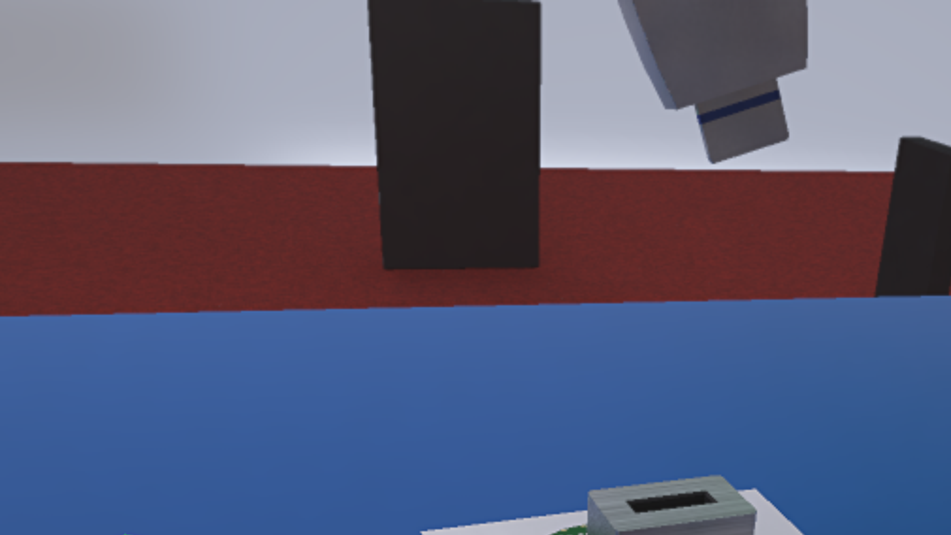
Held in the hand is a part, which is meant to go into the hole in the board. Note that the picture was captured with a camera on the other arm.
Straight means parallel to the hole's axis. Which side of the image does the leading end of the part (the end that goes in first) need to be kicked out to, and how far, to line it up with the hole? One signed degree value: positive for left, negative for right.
20°

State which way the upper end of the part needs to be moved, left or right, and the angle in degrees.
Right, 20 degrees

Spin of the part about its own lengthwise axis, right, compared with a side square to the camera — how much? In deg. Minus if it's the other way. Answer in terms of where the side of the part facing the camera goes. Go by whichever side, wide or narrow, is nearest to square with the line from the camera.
13

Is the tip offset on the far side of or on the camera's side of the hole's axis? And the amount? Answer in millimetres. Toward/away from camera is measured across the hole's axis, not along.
far side, 7.1 mm

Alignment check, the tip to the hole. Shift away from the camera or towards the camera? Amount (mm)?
towards, 7.1 mm

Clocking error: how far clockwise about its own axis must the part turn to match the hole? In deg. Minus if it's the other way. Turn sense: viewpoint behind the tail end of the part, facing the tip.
-11
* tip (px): (749, 151)
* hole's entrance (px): (671, 501)
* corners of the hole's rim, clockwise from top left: (629, 501), (705, 492), (714, 501), (637, 511)
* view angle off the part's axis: 84 deg
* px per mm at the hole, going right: 5.6
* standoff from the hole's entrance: 59.2 mm
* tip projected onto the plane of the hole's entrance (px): (716, 487)
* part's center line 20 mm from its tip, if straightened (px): (763, 11)
